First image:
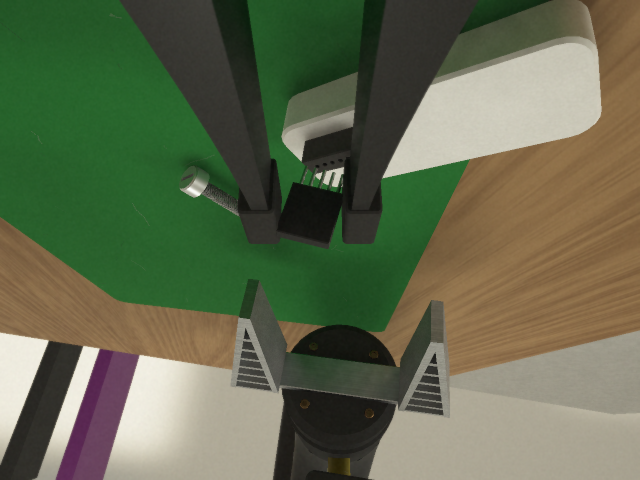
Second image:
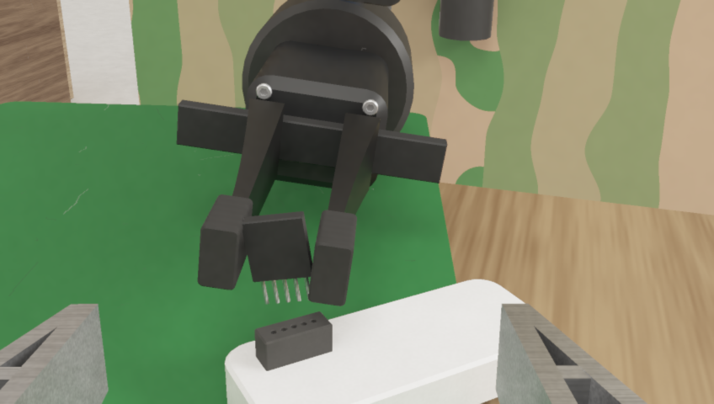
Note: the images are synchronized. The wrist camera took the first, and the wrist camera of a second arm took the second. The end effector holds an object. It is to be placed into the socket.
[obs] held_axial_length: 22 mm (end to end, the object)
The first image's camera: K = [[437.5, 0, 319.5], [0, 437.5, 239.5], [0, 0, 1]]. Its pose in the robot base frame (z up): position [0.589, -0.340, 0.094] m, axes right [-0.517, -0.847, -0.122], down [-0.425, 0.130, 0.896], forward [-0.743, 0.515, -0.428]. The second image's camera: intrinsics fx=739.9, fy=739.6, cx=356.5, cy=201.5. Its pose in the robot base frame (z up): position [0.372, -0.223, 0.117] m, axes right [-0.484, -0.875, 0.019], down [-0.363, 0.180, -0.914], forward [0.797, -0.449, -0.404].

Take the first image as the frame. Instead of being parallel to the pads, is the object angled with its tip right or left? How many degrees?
16° right
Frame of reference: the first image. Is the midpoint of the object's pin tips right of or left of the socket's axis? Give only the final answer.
left
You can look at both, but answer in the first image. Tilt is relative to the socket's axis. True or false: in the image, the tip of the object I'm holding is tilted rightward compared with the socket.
True
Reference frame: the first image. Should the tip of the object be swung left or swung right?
It should be swung left.
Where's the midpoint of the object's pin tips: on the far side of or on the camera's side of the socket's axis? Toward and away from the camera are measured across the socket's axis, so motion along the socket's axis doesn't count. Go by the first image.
camera's side
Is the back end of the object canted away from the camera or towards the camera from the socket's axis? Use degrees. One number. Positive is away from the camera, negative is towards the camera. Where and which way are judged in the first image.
0
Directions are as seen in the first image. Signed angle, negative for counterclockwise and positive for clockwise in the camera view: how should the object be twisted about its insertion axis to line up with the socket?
-31°
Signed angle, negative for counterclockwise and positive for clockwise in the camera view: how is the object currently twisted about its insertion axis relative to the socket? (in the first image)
31°
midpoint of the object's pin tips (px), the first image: [324, 170]
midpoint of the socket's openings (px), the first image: [332, 162]
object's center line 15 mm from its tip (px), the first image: [309, 217]
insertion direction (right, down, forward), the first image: [0.12, -0.90, 0.43]
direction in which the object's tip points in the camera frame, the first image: [0.27, -0.87, 0.42]
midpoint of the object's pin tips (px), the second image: [288, 301]
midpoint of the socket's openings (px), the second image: [293, 326]
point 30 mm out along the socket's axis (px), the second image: [291, 208]
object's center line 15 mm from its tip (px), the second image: [277, 244]
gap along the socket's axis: 4.9 mm
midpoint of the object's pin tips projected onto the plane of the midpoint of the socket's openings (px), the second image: [288, 319]
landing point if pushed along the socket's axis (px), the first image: [327, 156]
